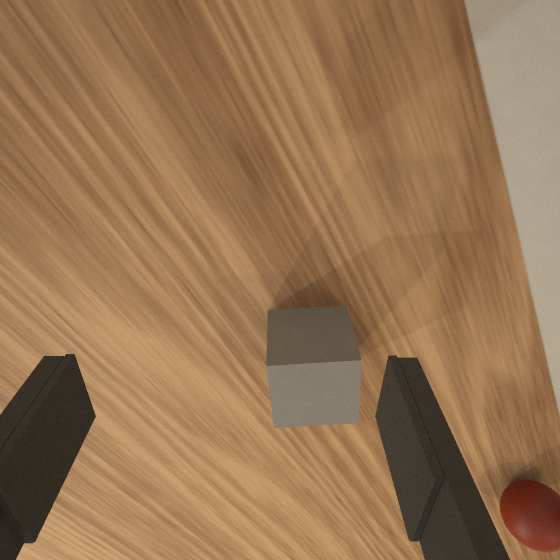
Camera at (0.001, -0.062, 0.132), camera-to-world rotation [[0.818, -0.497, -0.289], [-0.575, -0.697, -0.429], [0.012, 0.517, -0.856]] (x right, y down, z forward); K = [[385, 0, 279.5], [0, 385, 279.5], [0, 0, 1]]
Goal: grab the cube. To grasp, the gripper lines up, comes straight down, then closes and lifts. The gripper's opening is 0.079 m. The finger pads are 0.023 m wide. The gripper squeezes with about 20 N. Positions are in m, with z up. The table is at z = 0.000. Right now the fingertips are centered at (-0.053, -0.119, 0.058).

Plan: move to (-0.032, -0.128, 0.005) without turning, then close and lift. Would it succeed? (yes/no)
no

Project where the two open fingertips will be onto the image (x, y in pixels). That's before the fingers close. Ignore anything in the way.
(203, 270) and (409, 272)

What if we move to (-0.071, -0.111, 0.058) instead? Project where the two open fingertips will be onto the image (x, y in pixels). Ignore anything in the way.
(18, 396) and (308, 397)
